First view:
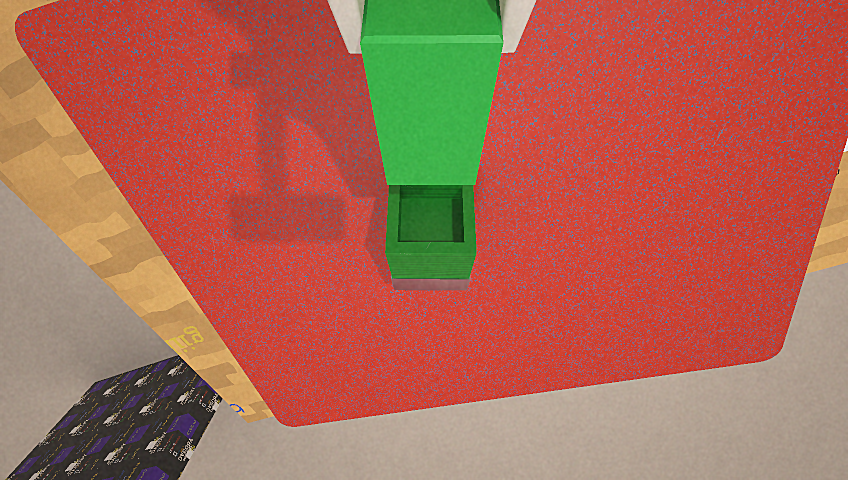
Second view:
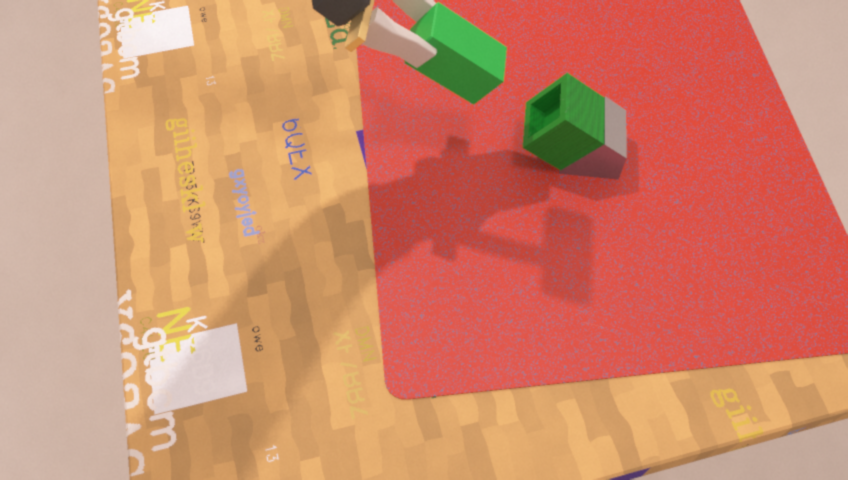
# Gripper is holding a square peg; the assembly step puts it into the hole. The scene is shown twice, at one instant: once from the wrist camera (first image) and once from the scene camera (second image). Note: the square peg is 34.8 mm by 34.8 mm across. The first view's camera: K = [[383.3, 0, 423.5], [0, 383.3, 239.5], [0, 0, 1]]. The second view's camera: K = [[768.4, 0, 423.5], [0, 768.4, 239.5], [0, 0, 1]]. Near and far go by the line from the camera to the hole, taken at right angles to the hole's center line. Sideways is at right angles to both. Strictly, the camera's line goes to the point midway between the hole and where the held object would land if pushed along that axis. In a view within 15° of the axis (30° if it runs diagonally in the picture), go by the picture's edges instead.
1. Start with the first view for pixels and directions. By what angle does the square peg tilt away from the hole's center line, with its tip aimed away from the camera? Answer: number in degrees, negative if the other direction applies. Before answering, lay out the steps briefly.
If it were straight, the square peg would be seen about 37° from end-on
It's seen about 37° from end-on
Its rear end leans 37 - 37 = 0°
=> 0
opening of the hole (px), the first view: (430, 212)
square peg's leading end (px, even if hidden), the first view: (431, 150)
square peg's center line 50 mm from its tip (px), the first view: (431, 46)
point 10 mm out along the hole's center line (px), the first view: (431, 203)
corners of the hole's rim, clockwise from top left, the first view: (399, 184), (462, 185), (464, 242), (397, 242)
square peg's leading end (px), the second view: (491, 76)
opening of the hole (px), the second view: (544, 110)
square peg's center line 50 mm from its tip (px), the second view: (438, 43)
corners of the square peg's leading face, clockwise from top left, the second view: (479, 72), (506, 49), (503, 82), (475, 103)
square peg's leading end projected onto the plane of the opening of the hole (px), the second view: (544, 110)
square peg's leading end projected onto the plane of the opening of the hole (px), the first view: (430, 212)
